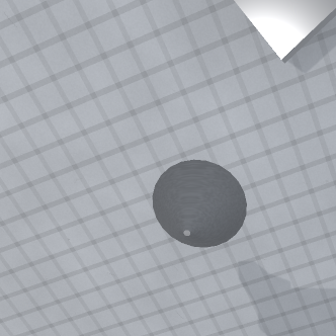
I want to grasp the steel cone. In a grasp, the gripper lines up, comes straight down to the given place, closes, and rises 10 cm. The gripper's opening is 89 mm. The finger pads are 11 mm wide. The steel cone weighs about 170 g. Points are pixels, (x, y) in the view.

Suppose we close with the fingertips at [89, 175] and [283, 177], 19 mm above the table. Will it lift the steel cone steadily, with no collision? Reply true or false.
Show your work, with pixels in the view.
Way in: clear.
Between the pads: nothing. They close 6 mm to the side of it.
Answer: false
